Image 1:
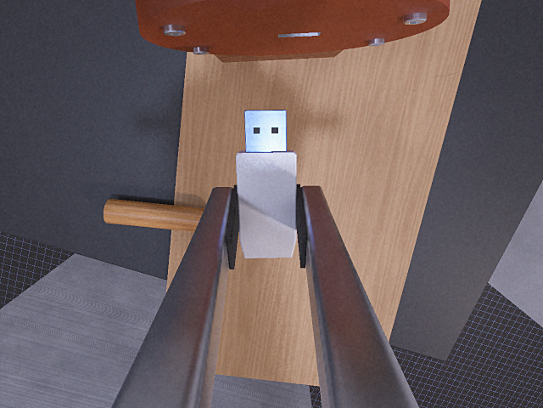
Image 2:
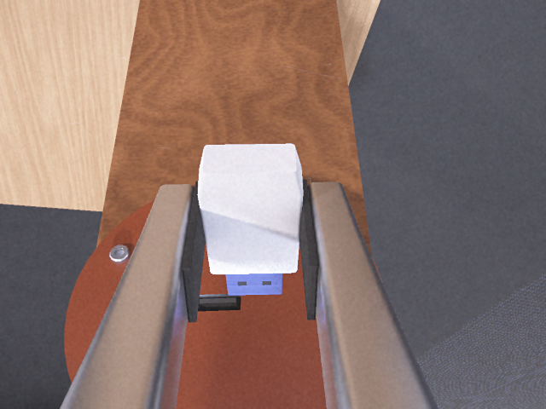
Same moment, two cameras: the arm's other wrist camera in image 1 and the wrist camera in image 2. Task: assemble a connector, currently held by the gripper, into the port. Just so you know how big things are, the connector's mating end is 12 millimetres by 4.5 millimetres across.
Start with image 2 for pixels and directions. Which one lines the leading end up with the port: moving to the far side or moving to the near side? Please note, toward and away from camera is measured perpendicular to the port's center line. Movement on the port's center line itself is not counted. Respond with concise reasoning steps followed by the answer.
Image 2: leading end at (254, 286), port at (217, 302)
Image 1: leading end at (265, 109), port at (299, 34)
Let g be the gap along the axis, d the offset away from image 2's camera, and s the offset to the right in image 2
s ≈ 9.6 mm
In image 2 it looks 1.3 mm out along the axis: 0.45 g + 0.89 d - 0.06 s = 1.3
In image 1 it looks 19.1 mm out along the axis: 0.98 g + 0.17 d + 0.02 s = 19.1
Solving: g = 20.7 mm, d = -8.4 mm
Answer: Far side

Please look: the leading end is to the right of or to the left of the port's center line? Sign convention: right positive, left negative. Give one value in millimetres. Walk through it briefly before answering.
Leading end at (254, 286), port at (217, 302)
Gap along the axis ≈ 20.7 mm
Pushed straight in, it lands at (259, 324)
Its miss has a component of 37.6 px right
Scale that way ≈ 3.92 px/mm
Offset = 37.6 / 3.92 = 9.6 mm
Answer: 9.6

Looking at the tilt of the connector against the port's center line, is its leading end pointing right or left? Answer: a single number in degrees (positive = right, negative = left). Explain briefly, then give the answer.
Leading end at (254, 286)
30 mm back along its center line: (251, 210)
If it were straight, that would be at (245, 209)
The difference has a component of 5.9 px right
At about 5.46 px/mm, that's 5.9 / 5.46 = 1.1 mm
Its tail end leans asin(1.1 / 30) = 2° that way, so its leading end points left
Answer: -2

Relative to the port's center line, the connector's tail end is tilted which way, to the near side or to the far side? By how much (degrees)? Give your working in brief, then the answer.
If it were straight, the connector would be seen about 28° from end-on
It's seen about 27° from end-on
Its tail end leans 28 - 27 = 1° to the near side, so its leading end points to the far side
Answer: 1° to the near side
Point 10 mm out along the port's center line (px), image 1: (300, 71)
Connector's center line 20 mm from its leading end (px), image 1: (266, 177)
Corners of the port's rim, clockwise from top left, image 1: (278, 34), (321, 32), (318, 35), (278, 37)
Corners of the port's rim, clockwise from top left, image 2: (194, 295), (240, 293), (240, 310), (193, 311)
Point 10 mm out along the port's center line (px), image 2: (212, 284)
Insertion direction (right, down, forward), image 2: [0.03, 0.58, 0.81]
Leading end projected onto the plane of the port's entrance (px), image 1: (261, 32)

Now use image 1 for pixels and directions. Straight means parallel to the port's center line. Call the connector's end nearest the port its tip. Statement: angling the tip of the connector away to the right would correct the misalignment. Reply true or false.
false

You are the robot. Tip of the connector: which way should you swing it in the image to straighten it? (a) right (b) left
b
